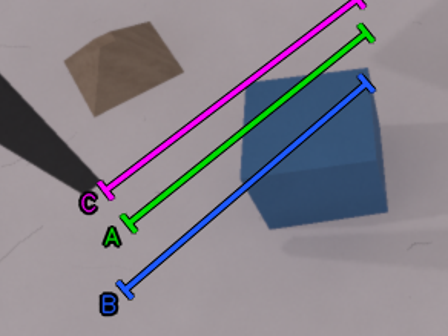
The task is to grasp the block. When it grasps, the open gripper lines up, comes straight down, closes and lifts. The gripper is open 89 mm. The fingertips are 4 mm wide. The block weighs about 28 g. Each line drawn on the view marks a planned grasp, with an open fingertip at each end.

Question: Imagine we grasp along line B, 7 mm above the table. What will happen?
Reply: A finger catches its edge, and pushes it aside.
